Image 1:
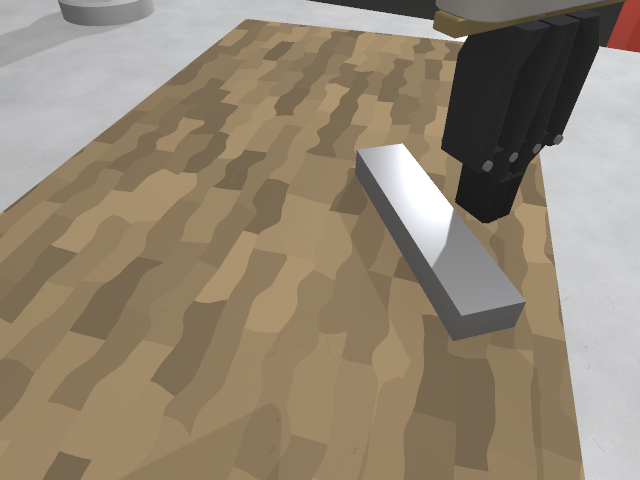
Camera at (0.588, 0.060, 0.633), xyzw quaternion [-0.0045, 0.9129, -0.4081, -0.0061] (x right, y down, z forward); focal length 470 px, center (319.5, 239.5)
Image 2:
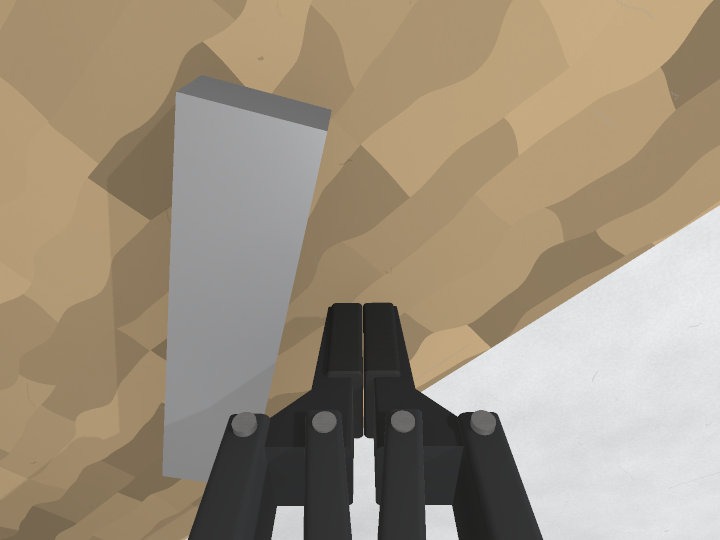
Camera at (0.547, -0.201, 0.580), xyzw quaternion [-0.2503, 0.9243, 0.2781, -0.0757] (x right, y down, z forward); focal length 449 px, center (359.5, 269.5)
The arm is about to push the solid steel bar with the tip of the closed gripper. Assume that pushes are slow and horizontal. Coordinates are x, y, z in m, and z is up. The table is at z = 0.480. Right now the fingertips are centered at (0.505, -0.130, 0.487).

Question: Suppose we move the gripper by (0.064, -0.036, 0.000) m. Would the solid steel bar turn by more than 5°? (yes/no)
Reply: yes
